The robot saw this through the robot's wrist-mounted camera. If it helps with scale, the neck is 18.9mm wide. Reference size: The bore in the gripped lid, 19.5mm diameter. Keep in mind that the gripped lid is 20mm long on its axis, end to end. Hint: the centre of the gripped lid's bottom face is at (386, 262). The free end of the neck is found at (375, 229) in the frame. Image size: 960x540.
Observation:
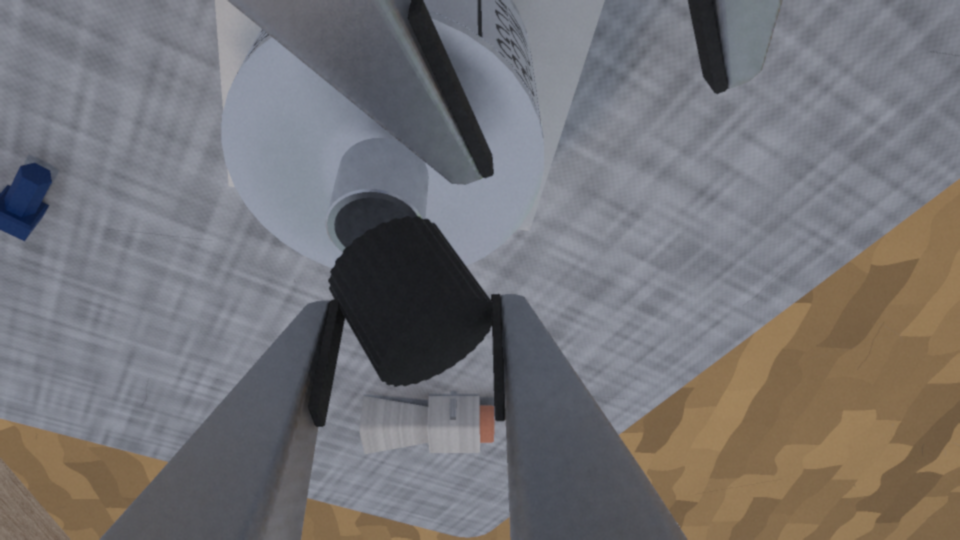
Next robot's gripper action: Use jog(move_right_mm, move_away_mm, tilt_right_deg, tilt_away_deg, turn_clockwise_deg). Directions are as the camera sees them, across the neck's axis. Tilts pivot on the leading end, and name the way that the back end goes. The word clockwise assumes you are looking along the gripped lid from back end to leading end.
jog(-3.1, -1.9, -33, -5, 0)
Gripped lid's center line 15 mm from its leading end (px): (425, 322)
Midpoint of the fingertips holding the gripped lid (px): (417, 305)
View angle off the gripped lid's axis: 57°
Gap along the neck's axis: 7 mm
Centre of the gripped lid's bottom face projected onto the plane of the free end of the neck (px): (389, 239)
